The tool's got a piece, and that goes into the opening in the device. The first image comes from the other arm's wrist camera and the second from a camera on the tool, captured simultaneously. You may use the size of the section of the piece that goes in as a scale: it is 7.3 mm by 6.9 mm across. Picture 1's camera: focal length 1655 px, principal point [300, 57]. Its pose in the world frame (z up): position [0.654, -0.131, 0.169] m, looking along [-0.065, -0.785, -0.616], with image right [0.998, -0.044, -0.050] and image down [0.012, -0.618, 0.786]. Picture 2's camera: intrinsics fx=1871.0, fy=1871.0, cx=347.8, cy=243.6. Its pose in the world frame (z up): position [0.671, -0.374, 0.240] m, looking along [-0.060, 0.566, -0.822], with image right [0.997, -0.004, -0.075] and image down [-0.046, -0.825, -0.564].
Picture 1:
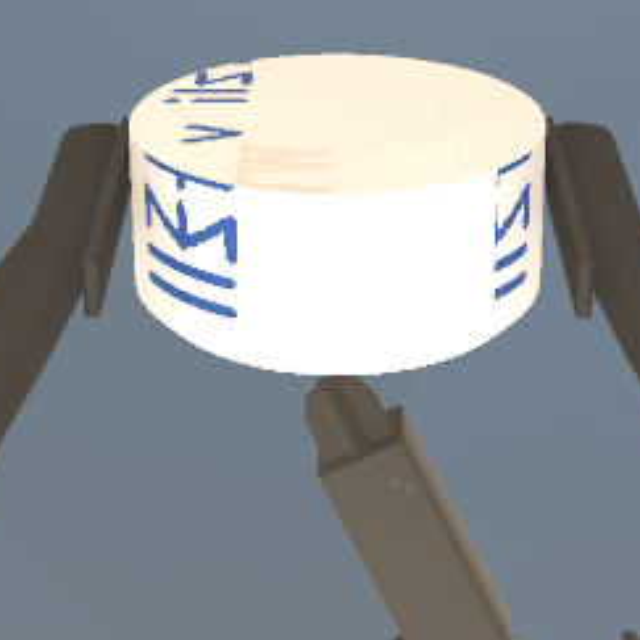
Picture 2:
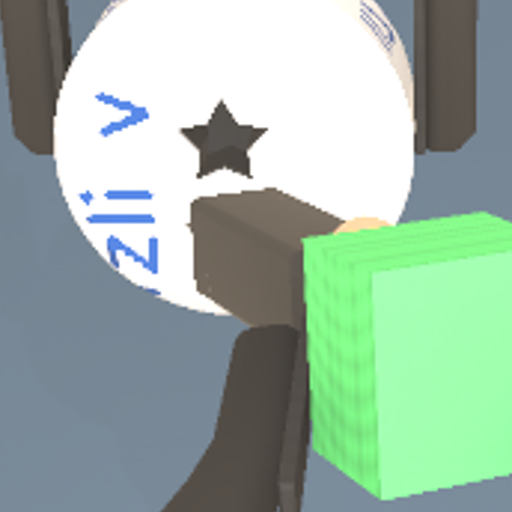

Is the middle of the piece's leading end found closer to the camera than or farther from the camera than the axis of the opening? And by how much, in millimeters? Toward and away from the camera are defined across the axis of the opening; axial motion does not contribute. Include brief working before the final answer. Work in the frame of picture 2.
Picture 2: tip at [213, 227], opening at [223, 143]
Picture 1: tip at [329, 381], opening at [328, 295]
Let g be the gap along the axis, d the offset away from picture 2's camera, and s the offset to the right in picture 2
s ≈ 1.5 mm
In picture 2 it looks 7.8 mm out along the axis: 0.33 g + 0.94 d - 0.01 s = 7.8
In picture 1 it looks 8.1 mm out along the axis: 0.9 g - 0.41 d - 0.14 s = 8.1
Solving: g = 11.2 mm, d = 4.4 mm
=> farther, 4.4 mm
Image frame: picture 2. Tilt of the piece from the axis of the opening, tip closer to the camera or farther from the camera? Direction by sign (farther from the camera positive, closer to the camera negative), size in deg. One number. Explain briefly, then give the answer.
Tip at [213, 227]
50 mm back along its center line: [456, 361]
If it were straight, that would be at [137, 482]
The difference has a component of 170.4 px closer to the camera
At about 12.76 px/mm, that's 170.4 / 12.76 = 13.4 mm
Its tail end leans asin(13.4 / 50) = 16° that way, so its tip points farther from the camera
=> 16
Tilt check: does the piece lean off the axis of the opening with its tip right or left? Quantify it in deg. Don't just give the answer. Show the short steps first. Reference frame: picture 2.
Tip at [213, 227]
50 mm back along its center line: [456, 361]
If it were straight, that would be at [137, 482]
The difference has a component of 269.9 px right
At about 14.17 px/mm, that's 269.9 / 14.17 = 19.0 mm
Its tail end leans asin(19.0 / 50) = 22° that way, so its tip points left
=> left, 22°
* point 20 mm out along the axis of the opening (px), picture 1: [328, 488]
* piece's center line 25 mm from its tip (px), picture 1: [445, 602]
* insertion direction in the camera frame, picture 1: [-0.01, -0.95, -0.30]
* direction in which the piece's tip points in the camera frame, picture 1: [-0.45, -0.88, -0.13]
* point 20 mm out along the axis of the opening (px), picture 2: [200, 213]
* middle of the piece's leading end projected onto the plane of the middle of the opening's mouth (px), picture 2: [225, 187]
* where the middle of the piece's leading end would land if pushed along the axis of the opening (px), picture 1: [328, 273]
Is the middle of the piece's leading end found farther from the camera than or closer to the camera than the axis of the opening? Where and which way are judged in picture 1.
farther
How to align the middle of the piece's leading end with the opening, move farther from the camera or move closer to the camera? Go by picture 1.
closer
